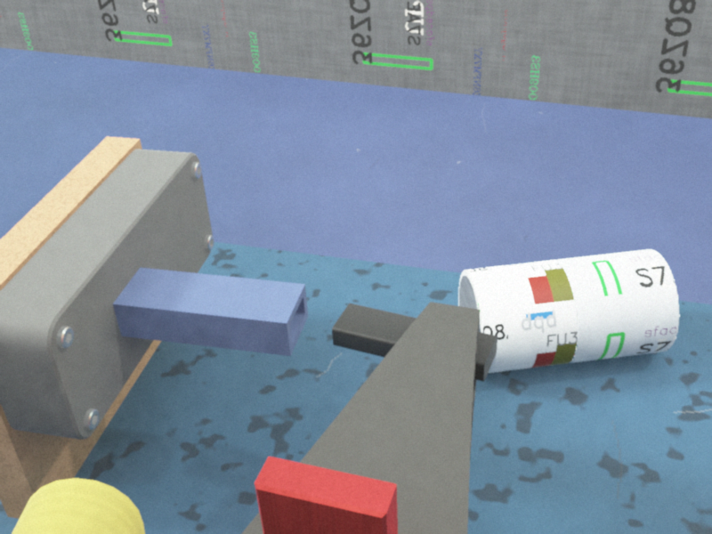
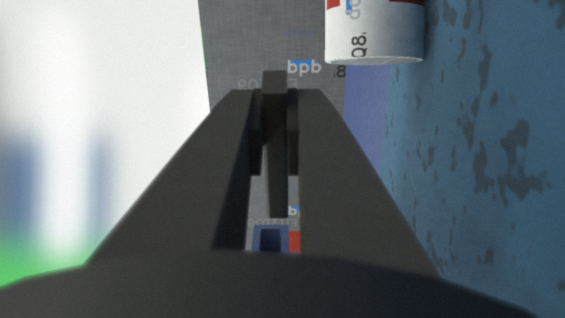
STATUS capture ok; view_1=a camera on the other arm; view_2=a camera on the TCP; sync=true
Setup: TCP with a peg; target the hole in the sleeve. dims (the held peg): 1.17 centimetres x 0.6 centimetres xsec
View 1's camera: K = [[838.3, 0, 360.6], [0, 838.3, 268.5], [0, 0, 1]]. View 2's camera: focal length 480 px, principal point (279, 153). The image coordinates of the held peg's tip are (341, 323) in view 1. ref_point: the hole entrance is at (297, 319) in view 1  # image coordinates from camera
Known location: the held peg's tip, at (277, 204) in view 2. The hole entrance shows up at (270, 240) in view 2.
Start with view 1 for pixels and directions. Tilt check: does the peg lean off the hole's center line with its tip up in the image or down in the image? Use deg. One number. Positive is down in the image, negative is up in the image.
-6

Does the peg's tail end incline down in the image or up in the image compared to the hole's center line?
down

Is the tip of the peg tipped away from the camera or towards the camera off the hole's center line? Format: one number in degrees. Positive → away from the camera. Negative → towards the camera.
8

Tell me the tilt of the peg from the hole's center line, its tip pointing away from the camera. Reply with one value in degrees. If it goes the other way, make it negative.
8

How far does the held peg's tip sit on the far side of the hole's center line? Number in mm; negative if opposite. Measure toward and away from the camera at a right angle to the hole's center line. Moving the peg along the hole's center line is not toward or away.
3.7

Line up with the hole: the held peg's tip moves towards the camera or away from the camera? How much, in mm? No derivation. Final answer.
3.7 mm towards
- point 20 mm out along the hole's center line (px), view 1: (374, 328)
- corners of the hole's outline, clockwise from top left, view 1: (303, 295), (305, 314), (292, 343), (290, 324)
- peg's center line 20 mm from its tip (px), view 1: (415, 341)
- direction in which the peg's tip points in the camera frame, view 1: [-0.92, -0.19, 0.34]
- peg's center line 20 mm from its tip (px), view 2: (276, 147)
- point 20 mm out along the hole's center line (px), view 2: (268, 180)
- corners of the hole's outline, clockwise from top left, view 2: (260, 228), (281, 228), (280, 253), (258, 253)
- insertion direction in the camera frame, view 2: [0.01, 0.90, 0.44]
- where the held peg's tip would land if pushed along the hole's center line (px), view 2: (278, 234)
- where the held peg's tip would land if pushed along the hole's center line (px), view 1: (301, 319)

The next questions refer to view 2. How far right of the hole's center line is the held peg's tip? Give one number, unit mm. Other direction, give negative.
2.4

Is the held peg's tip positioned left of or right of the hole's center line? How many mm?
2.4 mm right
